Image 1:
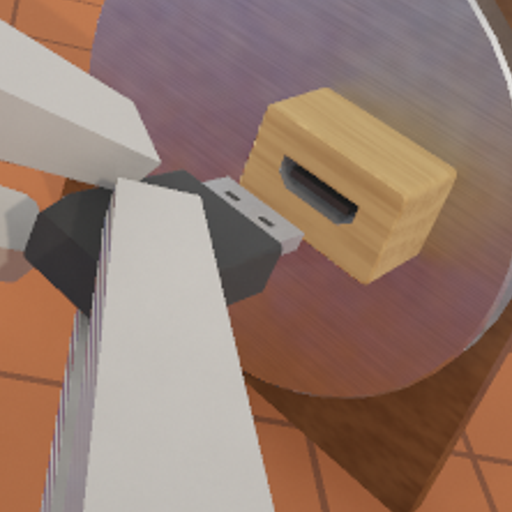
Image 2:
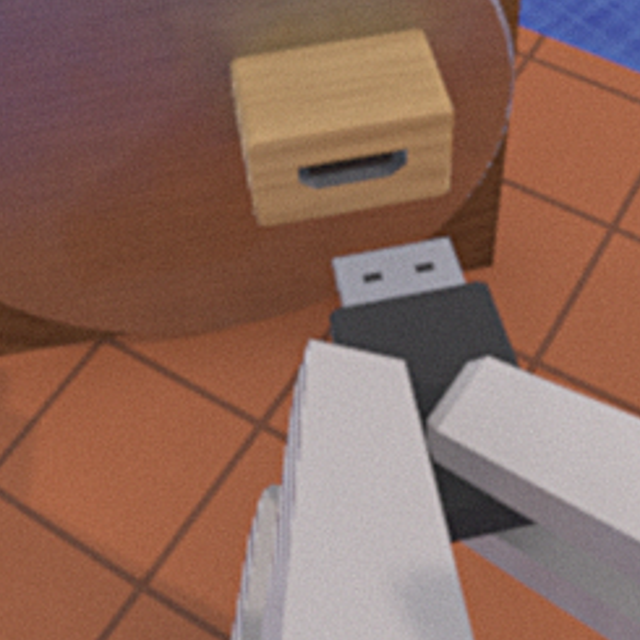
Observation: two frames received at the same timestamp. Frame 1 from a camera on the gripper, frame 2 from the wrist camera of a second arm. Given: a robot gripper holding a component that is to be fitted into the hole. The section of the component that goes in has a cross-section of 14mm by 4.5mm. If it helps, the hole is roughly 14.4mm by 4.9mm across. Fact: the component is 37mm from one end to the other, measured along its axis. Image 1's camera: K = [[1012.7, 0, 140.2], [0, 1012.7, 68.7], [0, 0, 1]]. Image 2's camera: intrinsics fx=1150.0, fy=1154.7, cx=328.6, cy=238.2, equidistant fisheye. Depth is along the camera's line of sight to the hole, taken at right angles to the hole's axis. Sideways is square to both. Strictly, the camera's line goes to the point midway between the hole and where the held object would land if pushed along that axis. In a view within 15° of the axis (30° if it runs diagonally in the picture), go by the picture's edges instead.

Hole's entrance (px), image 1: (315, 193)
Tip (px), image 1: (260, 217)
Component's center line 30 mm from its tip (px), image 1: (117, 260)
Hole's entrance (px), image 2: (353, 170)
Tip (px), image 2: (390, 260)
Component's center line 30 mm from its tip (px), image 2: (456, 463)
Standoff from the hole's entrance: 17 mm
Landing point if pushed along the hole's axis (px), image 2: (362, 159)
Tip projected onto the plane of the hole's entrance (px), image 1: (326, 188)

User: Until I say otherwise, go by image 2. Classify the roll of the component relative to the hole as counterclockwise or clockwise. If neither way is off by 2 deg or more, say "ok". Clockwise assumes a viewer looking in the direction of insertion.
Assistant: ok

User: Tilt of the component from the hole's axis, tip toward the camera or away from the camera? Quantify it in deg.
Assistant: Away, 7 deg

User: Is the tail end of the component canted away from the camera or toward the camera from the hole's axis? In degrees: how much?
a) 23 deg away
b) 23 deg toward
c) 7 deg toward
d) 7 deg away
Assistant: c

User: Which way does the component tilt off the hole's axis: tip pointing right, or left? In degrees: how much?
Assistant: Left, 1 deg

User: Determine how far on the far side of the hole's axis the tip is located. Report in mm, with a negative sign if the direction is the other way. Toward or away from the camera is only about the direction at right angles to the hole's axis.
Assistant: -2

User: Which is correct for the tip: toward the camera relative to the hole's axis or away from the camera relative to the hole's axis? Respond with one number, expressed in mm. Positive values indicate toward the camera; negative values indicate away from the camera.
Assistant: 2

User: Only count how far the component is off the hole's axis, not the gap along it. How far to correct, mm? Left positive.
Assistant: 1 mm
